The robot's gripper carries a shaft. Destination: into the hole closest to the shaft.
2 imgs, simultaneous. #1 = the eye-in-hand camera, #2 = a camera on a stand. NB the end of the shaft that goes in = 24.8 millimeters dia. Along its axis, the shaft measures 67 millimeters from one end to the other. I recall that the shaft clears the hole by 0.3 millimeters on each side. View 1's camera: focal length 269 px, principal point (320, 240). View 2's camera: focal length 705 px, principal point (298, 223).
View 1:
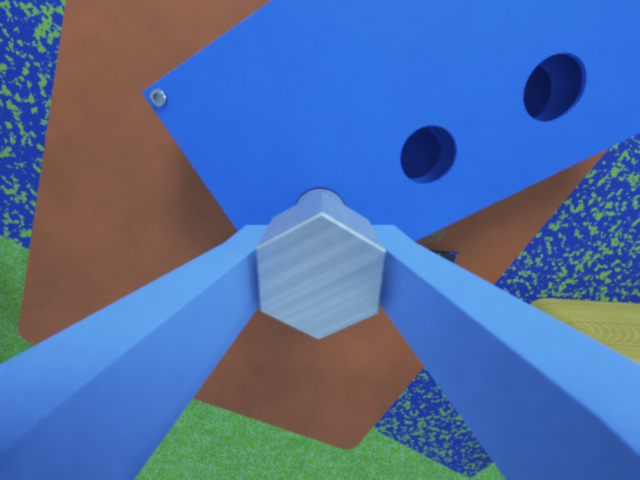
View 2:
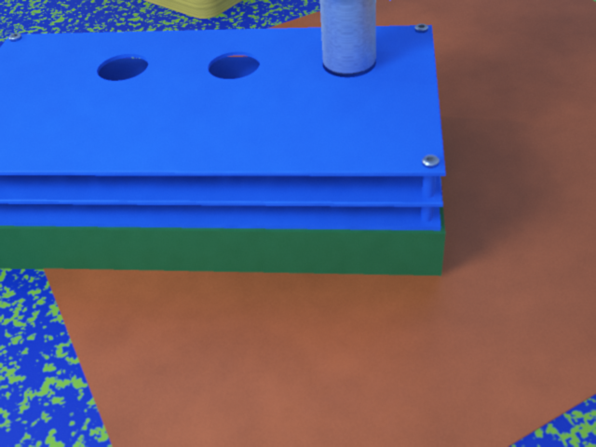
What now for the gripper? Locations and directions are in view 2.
It's lined up and straight, so guide it straight in.
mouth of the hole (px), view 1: (320, 213)
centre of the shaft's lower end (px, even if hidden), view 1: (320, 213)
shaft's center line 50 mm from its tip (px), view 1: (320, 256)
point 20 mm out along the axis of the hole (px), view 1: (320, 226)
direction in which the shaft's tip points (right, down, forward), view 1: [0.00, -0.36, 0.93]
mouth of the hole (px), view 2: (349, 63)
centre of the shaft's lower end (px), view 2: (349, 62)
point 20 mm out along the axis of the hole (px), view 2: (348, 24)
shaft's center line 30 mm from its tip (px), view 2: (347, 3)
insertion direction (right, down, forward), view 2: [0.07, 0.73, 0.68]
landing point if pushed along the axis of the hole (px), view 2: (349, 63)
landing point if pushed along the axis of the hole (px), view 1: (320, 213)
